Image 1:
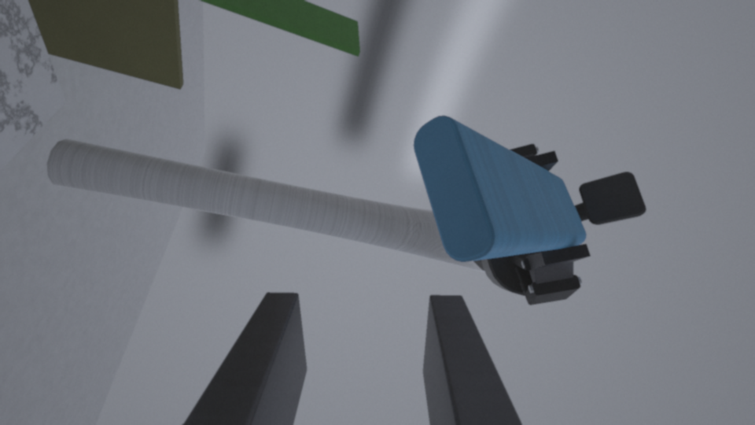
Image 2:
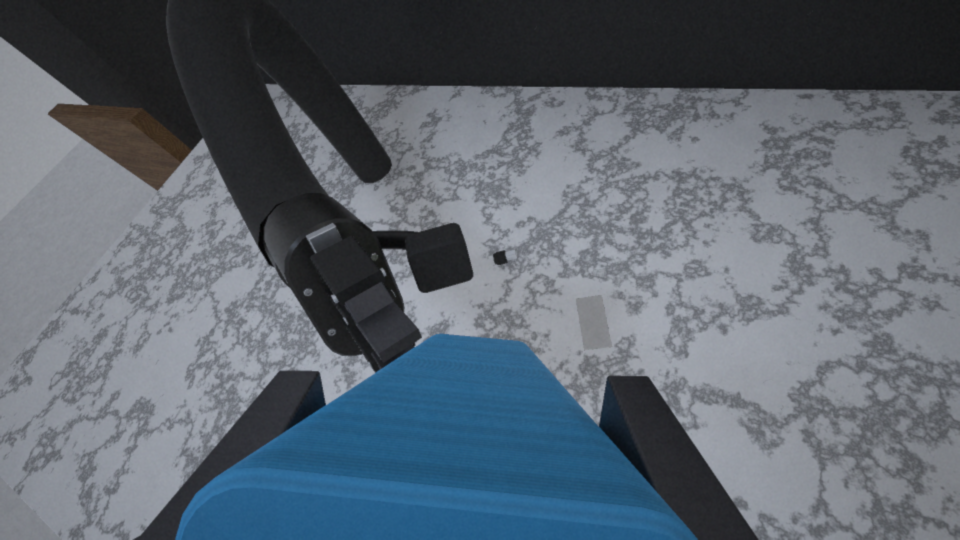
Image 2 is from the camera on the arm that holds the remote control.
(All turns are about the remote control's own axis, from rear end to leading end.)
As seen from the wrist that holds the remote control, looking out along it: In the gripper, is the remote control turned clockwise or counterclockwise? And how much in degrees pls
4 deg clockwise

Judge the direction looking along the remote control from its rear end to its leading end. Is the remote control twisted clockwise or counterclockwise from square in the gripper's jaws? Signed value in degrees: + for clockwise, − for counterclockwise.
4

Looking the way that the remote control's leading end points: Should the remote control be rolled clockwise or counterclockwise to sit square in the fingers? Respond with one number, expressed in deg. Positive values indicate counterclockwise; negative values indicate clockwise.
4

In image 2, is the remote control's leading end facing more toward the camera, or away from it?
Away

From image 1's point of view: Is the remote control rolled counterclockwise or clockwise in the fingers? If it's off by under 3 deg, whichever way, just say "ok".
Counterclockwise
